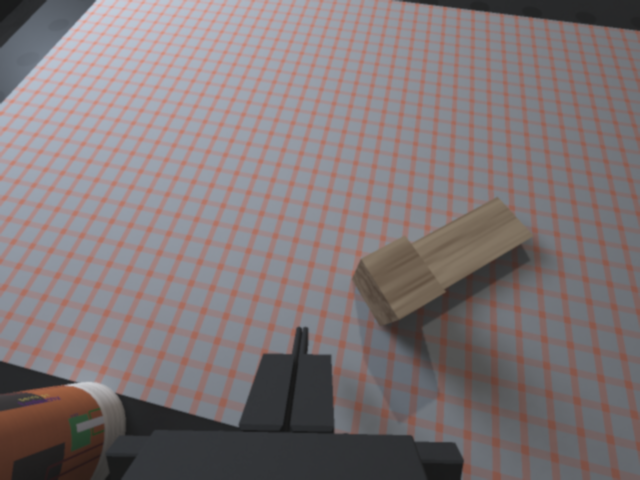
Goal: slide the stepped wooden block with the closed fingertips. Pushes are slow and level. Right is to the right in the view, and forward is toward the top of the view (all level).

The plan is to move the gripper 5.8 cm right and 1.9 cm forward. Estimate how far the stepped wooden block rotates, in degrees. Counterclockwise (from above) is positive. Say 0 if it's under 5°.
15

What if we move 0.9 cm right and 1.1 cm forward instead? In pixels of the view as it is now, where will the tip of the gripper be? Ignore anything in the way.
(320, 313)
